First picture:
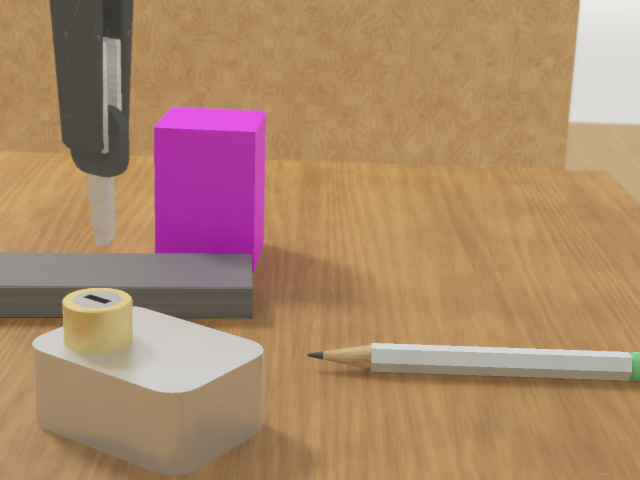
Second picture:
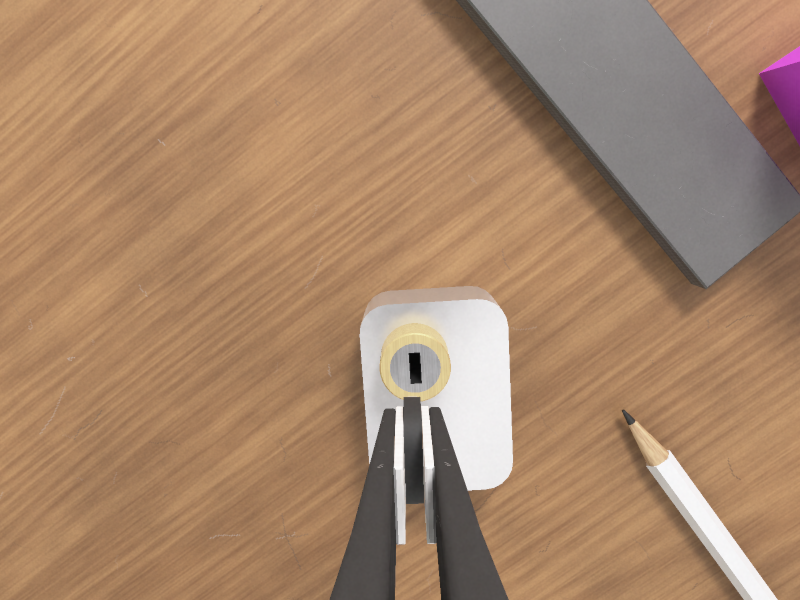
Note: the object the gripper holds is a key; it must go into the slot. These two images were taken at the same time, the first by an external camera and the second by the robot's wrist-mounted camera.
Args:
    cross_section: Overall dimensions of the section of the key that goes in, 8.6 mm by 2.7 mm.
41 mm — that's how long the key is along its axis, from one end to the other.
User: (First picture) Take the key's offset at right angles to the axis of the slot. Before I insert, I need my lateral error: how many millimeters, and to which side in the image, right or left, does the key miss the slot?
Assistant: 1.6 mm, right

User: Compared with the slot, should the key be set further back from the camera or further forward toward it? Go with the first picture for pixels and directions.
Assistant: Further back

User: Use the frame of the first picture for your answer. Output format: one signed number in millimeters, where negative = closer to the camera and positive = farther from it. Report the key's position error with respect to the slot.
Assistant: -3.5
